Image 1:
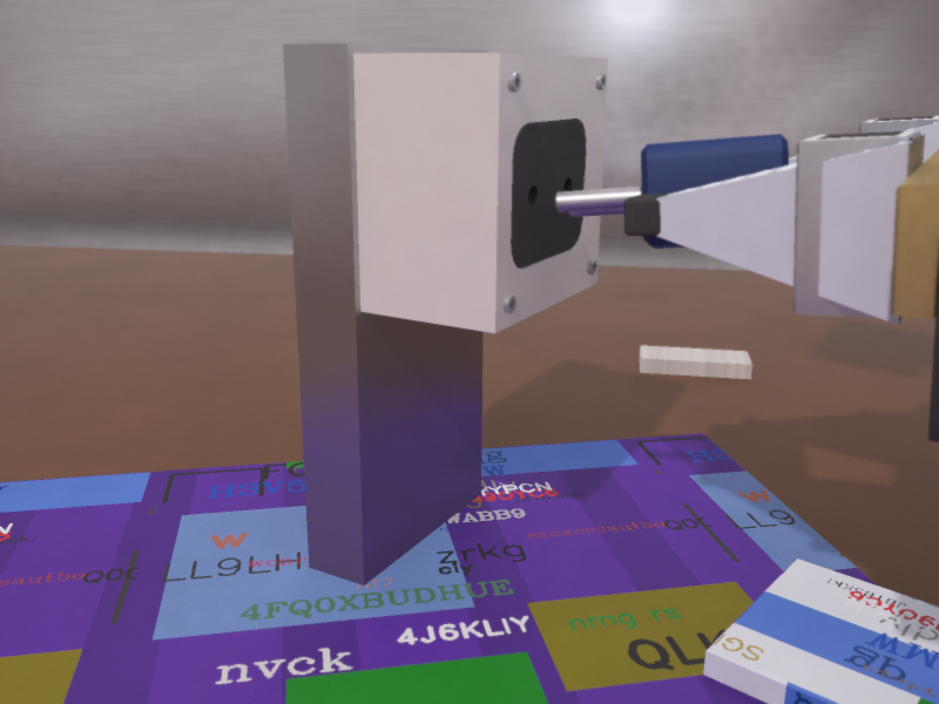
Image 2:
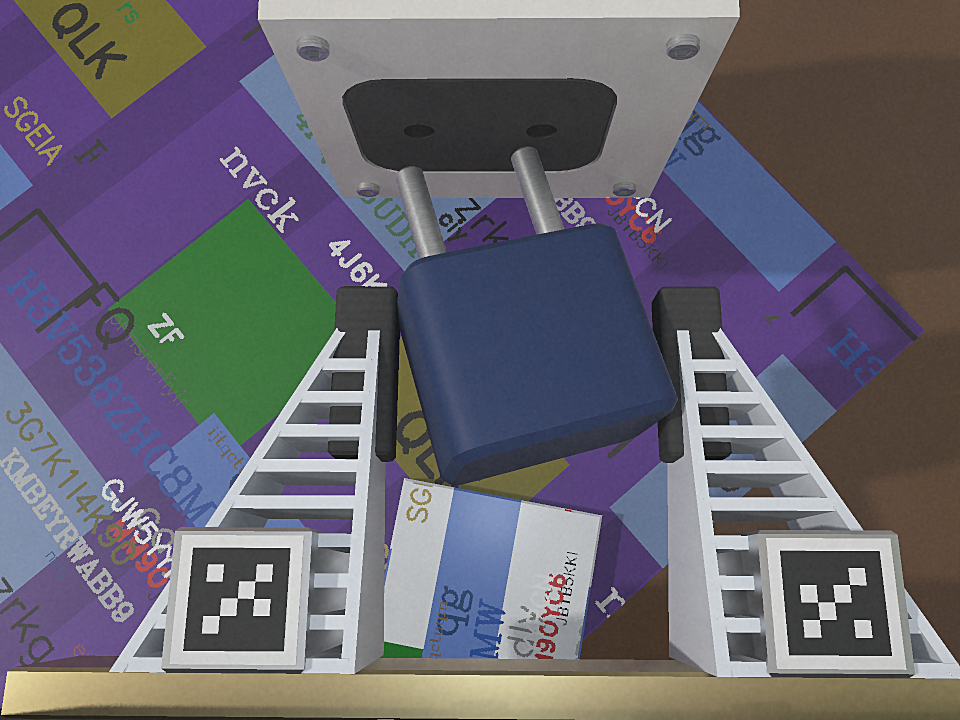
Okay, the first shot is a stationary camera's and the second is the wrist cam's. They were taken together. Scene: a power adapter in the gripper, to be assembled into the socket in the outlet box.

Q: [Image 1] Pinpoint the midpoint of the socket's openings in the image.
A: (551, 191)

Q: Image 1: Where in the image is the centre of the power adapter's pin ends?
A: (562, 205)

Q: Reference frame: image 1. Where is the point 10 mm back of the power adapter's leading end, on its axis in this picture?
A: (606, 202)

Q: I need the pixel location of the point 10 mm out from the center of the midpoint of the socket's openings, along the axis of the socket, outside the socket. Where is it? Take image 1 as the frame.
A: (591, 194)

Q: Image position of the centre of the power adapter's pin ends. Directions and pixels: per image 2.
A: (466, 162)

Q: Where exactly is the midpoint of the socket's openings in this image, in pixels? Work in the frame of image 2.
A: (480, 131)

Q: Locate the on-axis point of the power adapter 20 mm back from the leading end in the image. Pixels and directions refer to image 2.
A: (502, 275)

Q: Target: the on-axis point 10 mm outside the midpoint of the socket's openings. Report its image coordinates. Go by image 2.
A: (480, 192)

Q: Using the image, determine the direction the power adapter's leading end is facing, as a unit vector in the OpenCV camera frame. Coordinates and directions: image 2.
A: [-0.28, -0.92, 0.28]

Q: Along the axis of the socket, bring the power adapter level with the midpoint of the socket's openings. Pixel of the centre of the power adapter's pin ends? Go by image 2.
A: (466, 138)

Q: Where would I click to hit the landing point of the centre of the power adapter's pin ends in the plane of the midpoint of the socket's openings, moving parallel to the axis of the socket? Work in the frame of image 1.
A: (546, 204)

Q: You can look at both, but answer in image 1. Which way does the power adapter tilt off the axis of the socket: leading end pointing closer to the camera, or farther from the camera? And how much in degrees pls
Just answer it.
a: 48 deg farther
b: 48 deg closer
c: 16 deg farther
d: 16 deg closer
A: d

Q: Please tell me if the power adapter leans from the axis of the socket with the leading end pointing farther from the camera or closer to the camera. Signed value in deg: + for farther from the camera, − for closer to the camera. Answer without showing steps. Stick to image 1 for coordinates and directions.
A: -16

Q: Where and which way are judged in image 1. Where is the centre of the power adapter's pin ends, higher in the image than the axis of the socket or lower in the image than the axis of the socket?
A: Lower

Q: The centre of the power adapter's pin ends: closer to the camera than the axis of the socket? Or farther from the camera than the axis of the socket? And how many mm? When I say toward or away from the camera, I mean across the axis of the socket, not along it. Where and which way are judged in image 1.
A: 1.8 mm closer

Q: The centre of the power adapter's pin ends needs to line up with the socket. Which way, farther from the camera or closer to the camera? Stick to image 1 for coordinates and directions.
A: Farther

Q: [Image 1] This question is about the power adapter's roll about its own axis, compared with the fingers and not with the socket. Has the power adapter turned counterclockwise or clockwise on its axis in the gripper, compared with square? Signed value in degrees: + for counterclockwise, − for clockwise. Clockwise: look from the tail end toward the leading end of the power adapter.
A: -10

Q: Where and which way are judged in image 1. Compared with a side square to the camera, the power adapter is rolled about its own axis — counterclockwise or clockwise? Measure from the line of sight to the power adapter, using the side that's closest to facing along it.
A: Clockwise

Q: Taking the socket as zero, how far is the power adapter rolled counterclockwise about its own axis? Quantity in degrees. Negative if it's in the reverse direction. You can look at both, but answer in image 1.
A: -11

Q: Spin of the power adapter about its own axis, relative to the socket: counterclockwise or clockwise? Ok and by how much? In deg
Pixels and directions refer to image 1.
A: 11 deg clockwise

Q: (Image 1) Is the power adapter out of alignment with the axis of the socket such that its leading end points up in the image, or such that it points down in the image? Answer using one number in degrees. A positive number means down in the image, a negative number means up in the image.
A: 8
